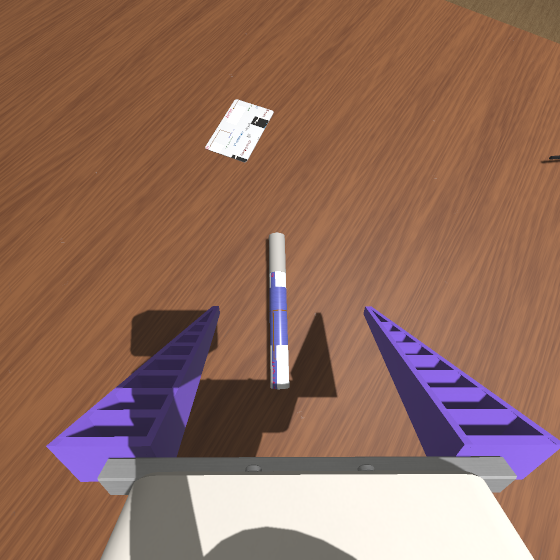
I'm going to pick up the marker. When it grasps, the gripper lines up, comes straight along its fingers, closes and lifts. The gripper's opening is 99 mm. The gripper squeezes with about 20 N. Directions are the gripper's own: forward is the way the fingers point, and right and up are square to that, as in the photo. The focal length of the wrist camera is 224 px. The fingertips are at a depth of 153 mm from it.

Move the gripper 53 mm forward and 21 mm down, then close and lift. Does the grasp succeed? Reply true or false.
true

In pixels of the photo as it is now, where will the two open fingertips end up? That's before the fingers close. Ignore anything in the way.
[235, 293] and [340, 294]

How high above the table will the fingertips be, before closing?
9 mm

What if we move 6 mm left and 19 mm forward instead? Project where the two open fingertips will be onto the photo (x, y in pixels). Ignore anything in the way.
[217, 294] and [347, 295]

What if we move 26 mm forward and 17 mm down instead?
[229, 307] and [349, 307]

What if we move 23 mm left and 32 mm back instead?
[164, 344] and [342, 344]

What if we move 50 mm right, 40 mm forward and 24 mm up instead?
[291, 254] and [415, 255]

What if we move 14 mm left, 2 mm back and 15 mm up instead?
[193, 292] and [347, 292]

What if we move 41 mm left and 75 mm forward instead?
[194, 263] and [296, 263]

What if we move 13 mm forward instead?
[223, 298] and [358, 299]

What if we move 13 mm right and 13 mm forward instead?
[240, 298] and [375, 299]
